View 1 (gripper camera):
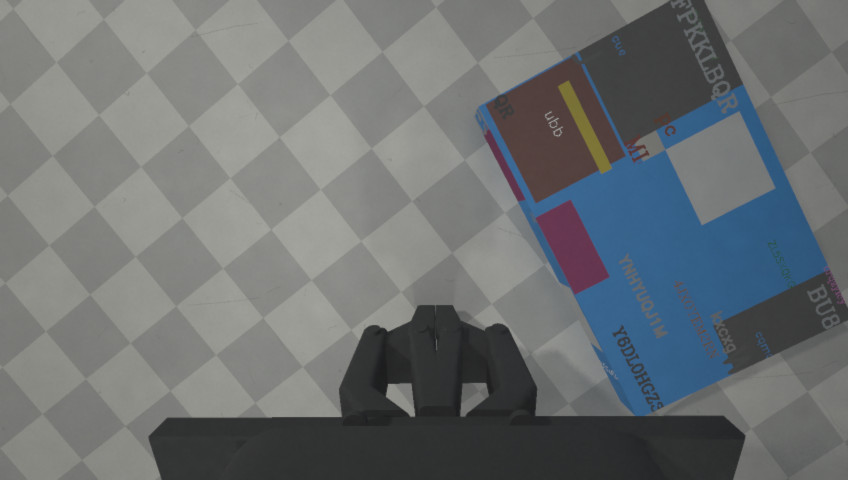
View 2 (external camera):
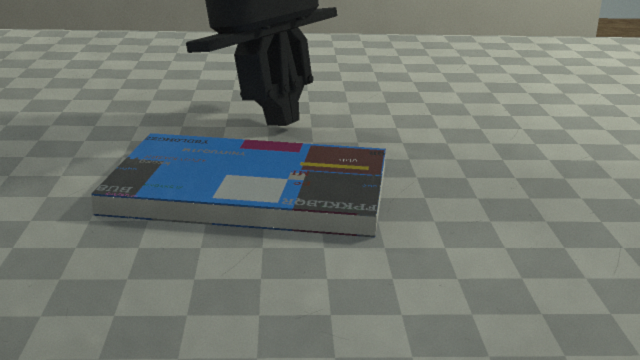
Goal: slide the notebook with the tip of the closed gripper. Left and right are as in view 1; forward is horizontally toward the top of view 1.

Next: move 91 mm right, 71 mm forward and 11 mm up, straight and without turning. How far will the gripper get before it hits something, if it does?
About 43 mm

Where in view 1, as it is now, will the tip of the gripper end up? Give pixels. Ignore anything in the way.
[704, 130]

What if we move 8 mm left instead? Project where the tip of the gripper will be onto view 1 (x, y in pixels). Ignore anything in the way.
[414, 322]
